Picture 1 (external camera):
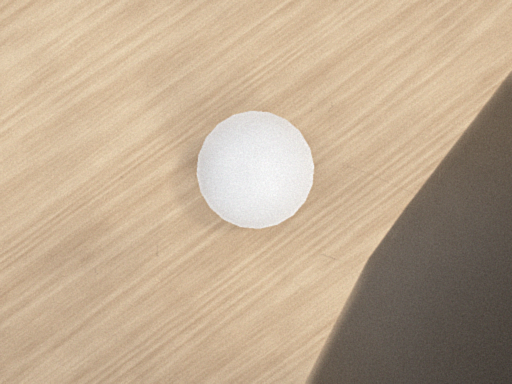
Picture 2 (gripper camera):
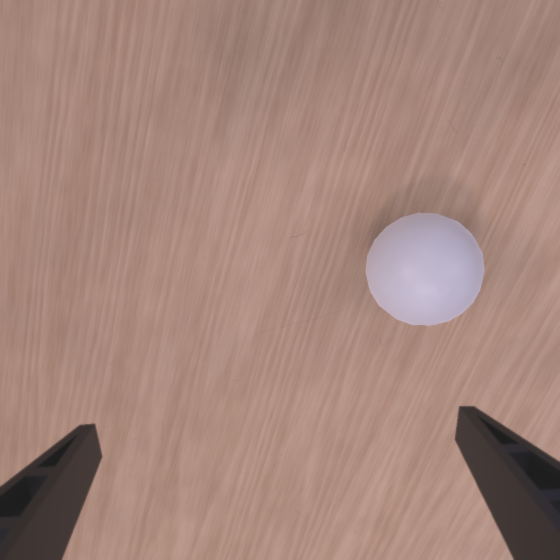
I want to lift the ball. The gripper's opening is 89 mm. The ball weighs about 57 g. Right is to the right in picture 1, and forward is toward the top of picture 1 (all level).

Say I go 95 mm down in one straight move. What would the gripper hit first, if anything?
Nothing
